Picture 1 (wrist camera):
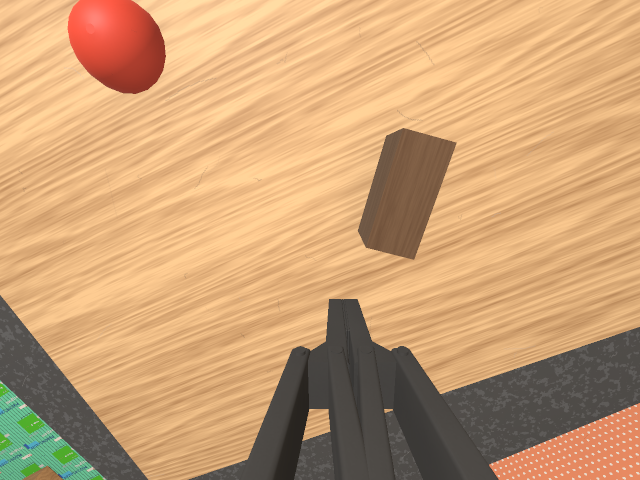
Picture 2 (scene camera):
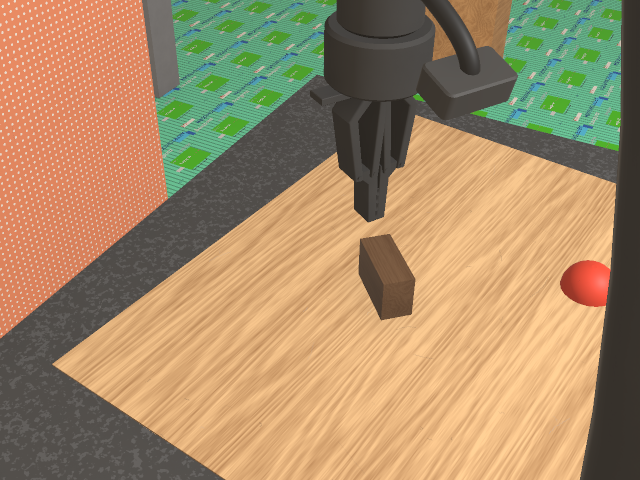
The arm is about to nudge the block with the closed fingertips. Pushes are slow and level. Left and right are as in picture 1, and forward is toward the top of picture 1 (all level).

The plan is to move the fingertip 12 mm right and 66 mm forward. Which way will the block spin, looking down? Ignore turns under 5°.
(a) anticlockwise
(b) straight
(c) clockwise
c

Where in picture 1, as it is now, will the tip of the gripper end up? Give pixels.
(368, 206)

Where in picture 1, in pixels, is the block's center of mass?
(399, 193)

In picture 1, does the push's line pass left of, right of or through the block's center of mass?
Left of it

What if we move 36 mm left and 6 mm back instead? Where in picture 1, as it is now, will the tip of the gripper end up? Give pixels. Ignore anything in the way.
(284, 324)

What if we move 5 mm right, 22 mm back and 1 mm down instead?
(350, 348)

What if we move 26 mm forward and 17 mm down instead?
(342, 265)

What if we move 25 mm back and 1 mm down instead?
(342, 351)
